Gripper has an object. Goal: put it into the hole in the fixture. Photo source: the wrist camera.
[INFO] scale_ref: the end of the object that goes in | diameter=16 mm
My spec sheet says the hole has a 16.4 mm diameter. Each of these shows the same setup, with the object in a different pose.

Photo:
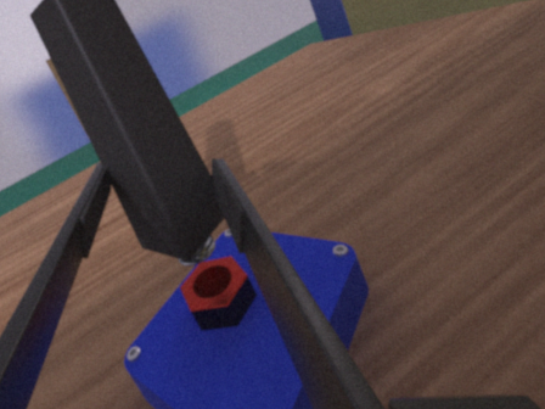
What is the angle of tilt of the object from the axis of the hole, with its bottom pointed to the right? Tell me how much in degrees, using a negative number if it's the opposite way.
0

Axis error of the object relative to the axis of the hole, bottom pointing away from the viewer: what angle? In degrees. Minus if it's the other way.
0

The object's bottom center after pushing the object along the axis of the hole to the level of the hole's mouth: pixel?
(212, 281)

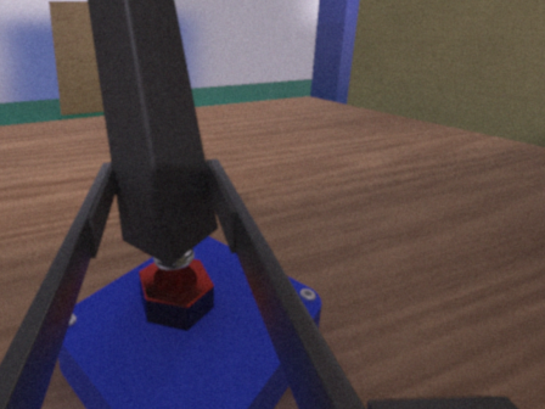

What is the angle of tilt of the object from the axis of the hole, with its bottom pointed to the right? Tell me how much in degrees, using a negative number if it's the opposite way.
7

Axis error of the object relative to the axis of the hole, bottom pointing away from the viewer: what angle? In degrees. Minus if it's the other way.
-1

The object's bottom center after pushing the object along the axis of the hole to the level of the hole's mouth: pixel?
(174, 266)

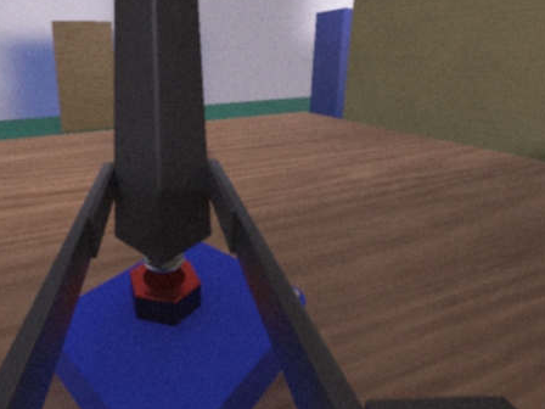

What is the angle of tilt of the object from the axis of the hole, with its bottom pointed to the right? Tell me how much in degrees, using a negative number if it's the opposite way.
0

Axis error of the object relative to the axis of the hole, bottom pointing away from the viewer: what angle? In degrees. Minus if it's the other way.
0

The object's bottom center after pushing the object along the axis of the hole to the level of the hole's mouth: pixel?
(164, 276)

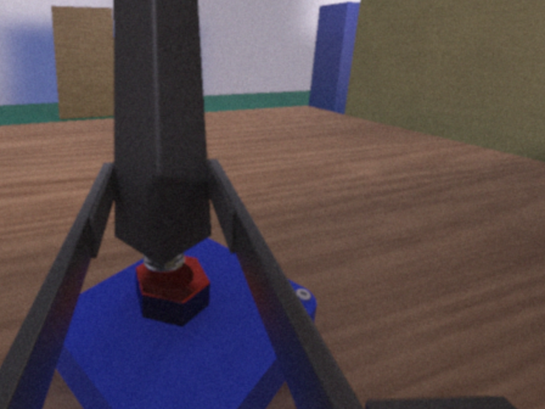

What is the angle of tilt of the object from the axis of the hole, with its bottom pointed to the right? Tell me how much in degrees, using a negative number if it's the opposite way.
2

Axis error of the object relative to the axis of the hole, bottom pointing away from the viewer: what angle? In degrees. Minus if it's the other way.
-2

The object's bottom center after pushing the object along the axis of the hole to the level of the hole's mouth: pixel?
(163, 266)

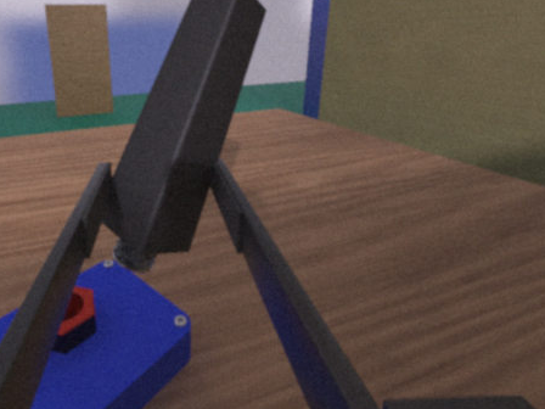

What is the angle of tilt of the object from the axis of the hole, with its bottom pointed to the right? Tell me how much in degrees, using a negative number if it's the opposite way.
-25

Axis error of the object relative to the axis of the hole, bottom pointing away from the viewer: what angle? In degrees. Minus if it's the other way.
-8

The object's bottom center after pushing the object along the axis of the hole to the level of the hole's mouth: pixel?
(136, 332)

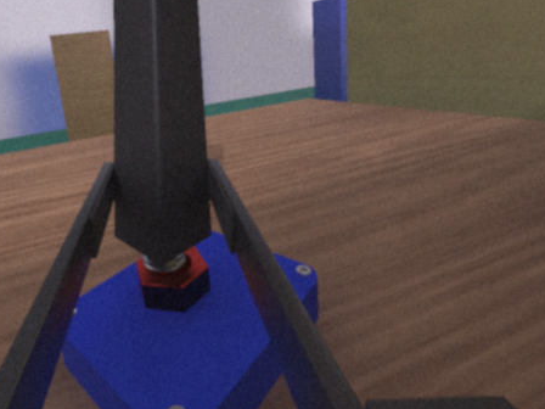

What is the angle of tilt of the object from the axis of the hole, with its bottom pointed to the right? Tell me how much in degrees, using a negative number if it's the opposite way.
-5

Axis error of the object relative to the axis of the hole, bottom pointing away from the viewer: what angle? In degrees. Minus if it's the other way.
1

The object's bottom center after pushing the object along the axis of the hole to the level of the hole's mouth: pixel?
(163, 262)

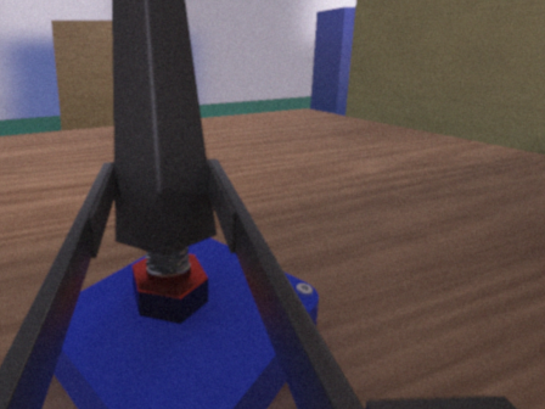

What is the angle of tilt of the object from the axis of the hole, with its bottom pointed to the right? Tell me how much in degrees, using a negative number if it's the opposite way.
3

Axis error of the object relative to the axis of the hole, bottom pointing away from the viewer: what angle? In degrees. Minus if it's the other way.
-14

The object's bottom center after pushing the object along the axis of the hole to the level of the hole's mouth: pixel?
(168, 273)

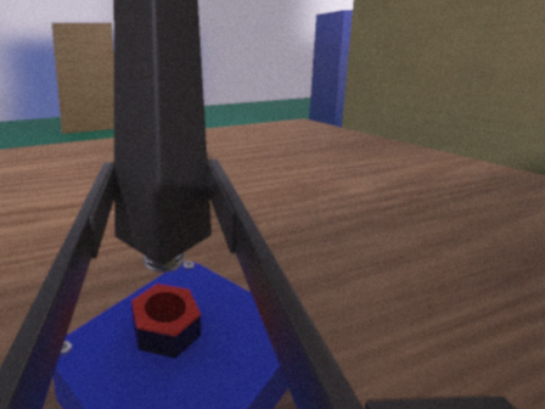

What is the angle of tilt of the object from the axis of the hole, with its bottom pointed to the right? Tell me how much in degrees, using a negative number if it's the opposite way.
0

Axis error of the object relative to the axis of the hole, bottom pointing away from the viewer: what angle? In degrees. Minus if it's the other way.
0

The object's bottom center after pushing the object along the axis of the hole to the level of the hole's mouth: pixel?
(165, 306)
